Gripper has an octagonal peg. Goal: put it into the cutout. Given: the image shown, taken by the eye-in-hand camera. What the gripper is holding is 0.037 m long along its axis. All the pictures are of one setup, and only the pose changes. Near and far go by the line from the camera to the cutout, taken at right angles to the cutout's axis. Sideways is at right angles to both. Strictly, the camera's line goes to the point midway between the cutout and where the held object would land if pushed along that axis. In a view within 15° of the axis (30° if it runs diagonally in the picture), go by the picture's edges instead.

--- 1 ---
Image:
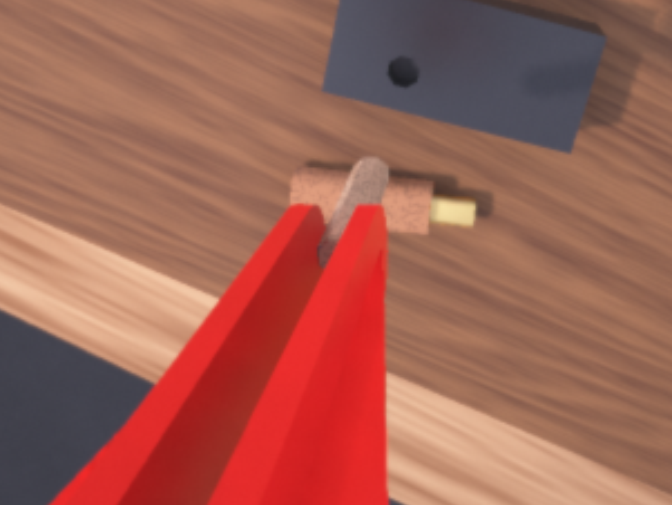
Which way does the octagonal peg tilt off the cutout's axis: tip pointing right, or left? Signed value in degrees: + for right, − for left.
-2

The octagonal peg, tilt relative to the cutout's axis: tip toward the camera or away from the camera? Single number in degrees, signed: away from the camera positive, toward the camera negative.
-2

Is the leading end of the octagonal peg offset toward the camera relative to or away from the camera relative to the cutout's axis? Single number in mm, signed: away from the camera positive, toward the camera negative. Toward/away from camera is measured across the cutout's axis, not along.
10
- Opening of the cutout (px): (403, 72)

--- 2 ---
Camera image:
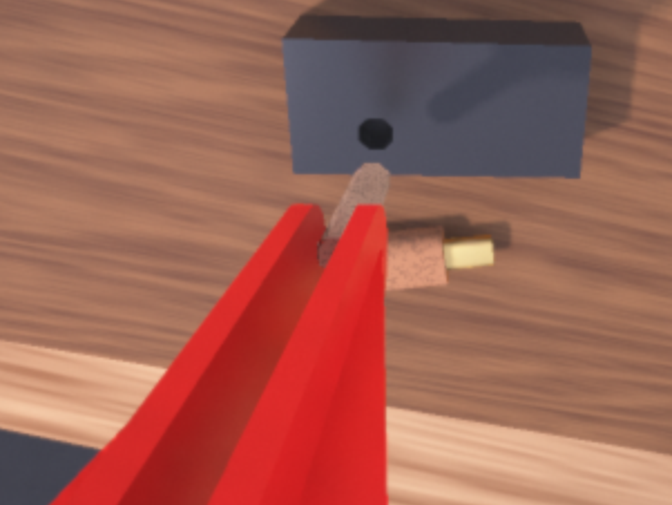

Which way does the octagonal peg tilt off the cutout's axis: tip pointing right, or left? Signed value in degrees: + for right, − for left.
4

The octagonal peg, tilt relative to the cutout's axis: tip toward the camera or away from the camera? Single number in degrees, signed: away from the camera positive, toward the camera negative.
5

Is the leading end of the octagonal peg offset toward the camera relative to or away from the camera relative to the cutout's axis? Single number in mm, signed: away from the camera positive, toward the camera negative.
0
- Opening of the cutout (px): (375, 134)

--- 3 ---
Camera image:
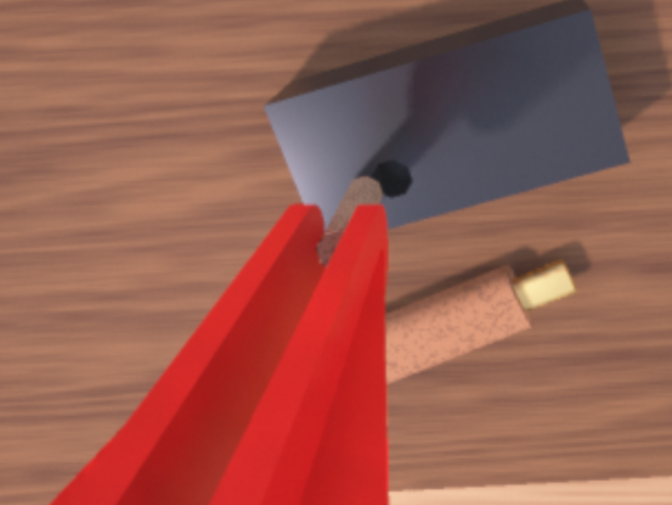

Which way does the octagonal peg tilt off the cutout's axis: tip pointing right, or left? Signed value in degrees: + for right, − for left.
0

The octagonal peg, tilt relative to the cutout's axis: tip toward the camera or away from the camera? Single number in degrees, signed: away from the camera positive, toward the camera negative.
7

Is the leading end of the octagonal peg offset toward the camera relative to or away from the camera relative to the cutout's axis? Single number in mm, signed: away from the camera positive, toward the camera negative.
5
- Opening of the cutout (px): (392, 179)

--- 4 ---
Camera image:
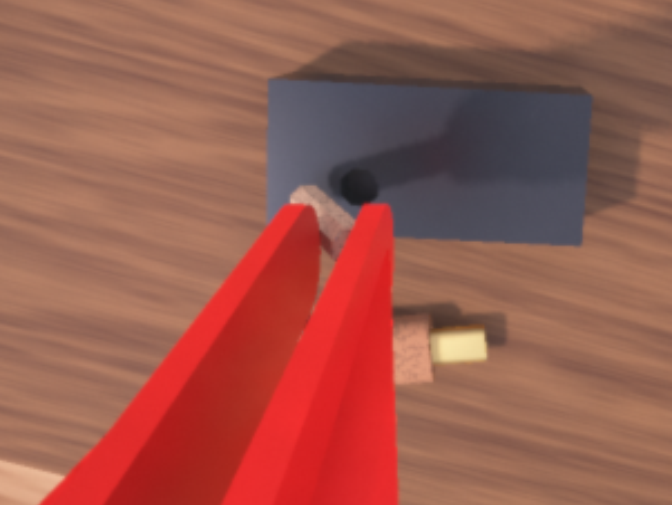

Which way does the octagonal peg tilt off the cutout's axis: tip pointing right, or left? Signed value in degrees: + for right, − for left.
-26

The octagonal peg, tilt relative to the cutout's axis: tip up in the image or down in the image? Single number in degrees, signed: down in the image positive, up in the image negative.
0

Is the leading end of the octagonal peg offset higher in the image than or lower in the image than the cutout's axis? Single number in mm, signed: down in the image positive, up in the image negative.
1
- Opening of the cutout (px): (359, 187)

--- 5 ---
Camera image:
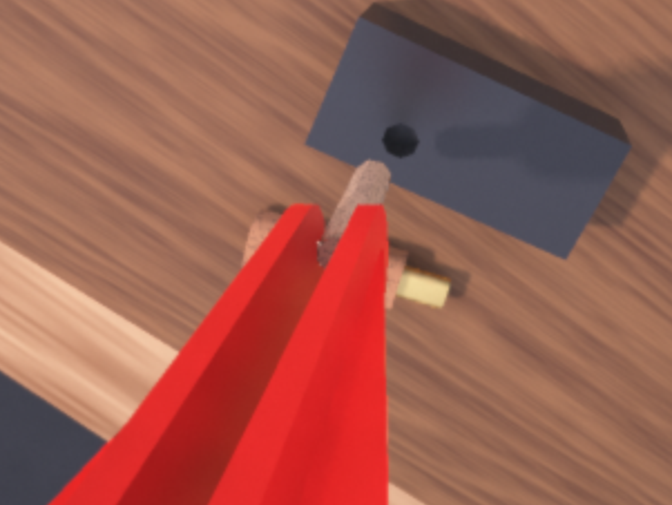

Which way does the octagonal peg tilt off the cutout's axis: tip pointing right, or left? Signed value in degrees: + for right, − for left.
0

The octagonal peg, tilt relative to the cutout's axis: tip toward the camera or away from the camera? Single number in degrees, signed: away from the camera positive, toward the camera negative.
0

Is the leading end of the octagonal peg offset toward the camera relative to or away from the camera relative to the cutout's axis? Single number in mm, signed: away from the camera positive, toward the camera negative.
2
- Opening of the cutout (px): (400, 140)

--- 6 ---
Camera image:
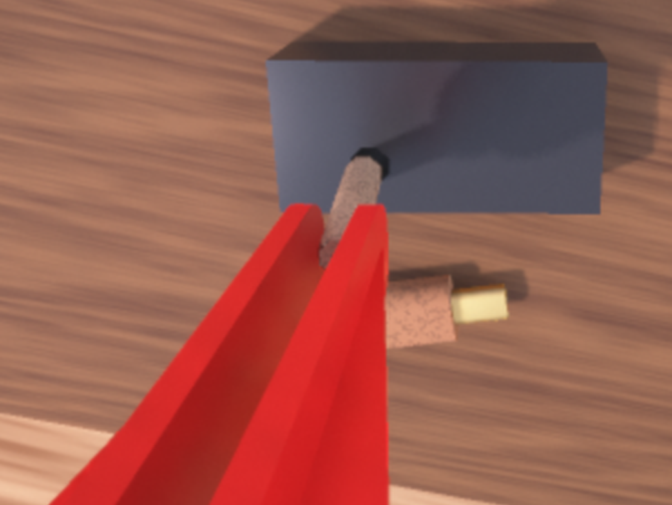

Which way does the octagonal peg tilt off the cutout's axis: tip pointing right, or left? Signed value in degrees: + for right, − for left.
-4

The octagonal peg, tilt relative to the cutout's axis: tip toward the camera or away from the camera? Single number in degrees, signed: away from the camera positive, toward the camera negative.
-1

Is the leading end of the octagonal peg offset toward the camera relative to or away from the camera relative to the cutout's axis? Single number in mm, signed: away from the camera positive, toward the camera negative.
1
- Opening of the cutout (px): (370, 166)

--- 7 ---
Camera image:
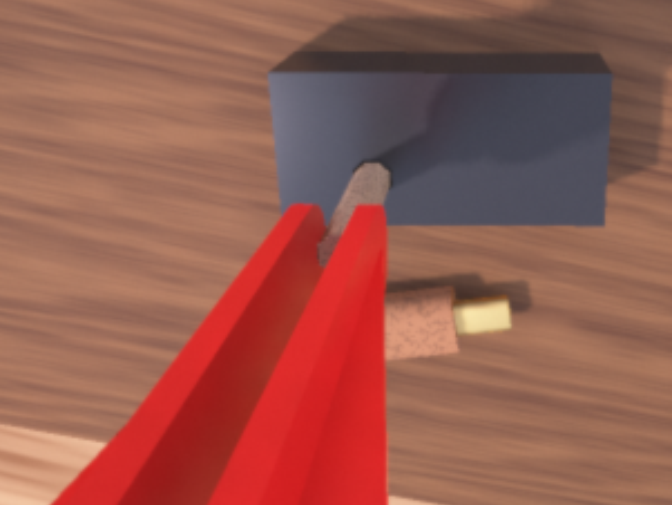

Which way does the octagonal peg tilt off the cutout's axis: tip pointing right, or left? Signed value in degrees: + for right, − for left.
0

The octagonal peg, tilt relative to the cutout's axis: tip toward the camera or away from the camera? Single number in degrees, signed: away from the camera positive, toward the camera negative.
0

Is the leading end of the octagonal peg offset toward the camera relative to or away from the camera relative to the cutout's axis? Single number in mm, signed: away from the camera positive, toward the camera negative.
0
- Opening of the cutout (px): (372, 178)

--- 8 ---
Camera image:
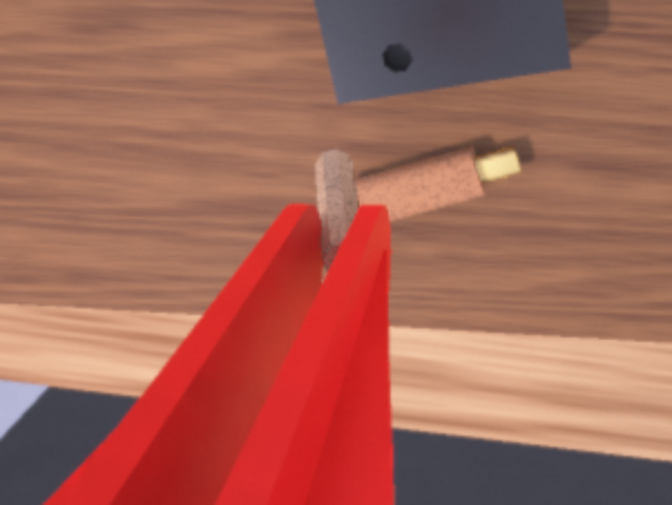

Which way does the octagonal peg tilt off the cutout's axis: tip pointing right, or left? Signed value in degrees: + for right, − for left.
-15

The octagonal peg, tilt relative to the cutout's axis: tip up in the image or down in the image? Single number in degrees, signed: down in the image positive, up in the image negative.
-8

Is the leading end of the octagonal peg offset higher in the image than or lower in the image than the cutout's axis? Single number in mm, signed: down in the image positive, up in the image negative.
9
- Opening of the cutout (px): (397, 58)
